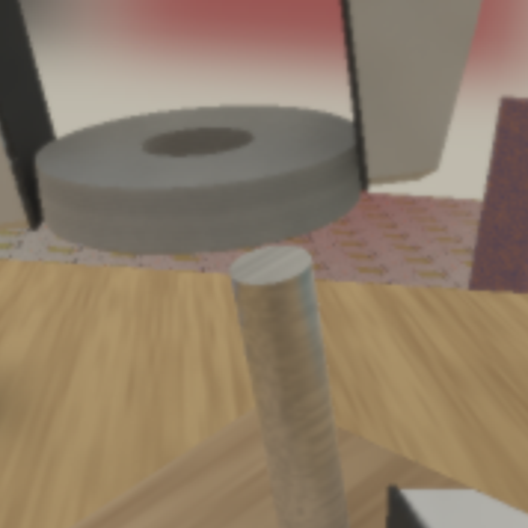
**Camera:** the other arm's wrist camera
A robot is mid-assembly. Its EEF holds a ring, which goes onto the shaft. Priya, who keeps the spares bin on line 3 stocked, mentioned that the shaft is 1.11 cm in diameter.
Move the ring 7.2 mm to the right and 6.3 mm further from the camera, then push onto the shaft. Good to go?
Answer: Not yet. Swing the ring's back end 6° to the left and 5° nearer to the camera, pivoting on its leading end. Then make that move, and slide it straight on.
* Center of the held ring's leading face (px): (201, 202)
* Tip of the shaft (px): (270, 264)
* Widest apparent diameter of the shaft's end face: 83 px
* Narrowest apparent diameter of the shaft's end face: 36 px
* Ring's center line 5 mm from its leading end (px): (198, 161)
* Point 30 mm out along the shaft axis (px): (232, 38)
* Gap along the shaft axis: 13.1 mm
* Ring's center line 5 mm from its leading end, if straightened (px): (193, 163)
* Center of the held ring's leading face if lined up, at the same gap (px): (254, 172)
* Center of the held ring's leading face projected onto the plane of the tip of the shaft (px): (220, 295)
